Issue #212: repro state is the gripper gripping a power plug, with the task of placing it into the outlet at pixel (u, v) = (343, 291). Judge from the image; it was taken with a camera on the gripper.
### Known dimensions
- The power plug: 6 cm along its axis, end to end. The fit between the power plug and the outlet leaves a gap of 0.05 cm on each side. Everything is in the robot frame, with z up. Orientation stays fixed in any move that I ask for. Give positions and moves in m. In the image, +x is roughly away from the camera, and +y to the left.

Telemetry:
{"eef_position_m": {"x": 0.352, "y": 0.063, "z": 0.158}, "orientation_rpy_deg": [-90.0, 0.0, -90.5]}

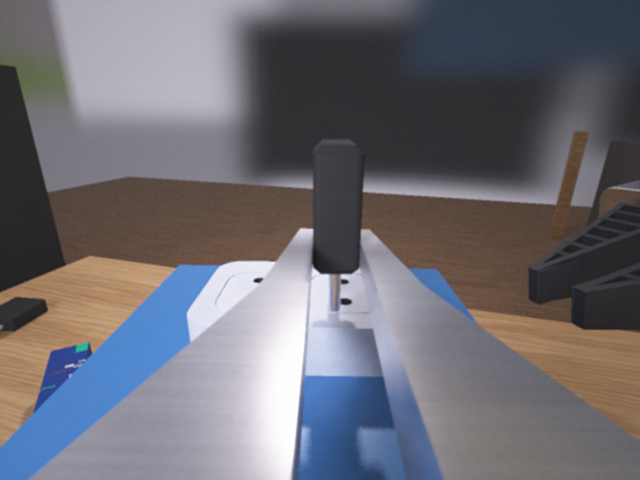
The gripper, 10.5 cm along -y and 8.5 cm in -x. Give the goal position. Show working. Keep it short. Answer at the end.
Now at {"x": 0.352, "y": 0.063, "z": 0.158}
Move by {"x": -0.085, "y": -0.105, "z": 0.000}
x: 0.352 - 0.085 = 0.267
y: 0.063 - 0.105 = -0.042
z: 0.158 + 0.000 = 0.158
=> {"x": 0.267, "y": -0.042, "z": 0.158}
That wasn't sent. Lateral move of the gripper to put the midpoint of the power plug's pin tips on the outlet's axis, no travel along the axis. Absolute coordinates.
{"x": 0.367, "y": 0.058, "z": 0.158}
